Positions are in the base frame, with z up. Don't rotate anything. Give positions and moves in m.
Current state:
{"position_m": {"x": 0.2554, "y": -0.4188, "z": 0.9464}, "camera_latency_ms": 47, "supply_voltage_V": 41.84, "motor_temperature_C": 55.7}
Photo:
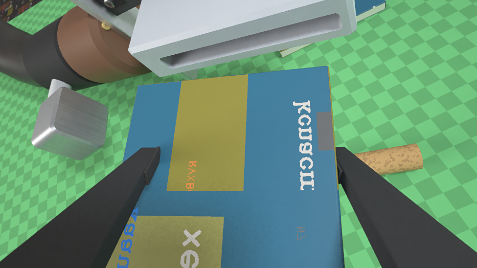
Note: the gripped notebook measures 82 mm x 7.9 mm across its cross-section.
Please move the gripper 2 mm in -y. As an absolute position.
{"x": 0.2554, "y": -0.4208, "z": 0.9464}
